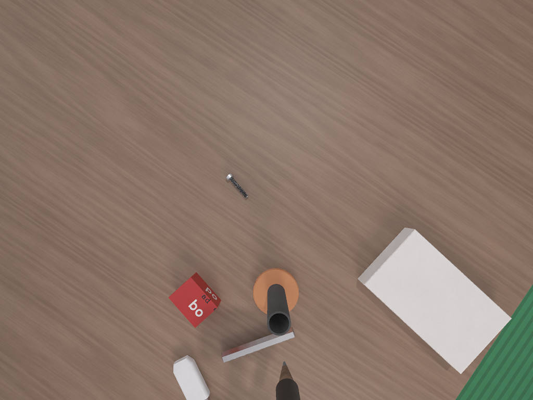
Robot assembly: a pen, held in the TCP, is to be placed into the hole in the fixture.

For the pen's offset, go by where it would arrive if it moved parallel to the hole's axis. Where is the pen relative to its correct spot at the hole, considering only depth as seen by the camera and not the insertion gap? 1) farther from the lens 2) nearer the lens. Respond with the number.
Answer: 1
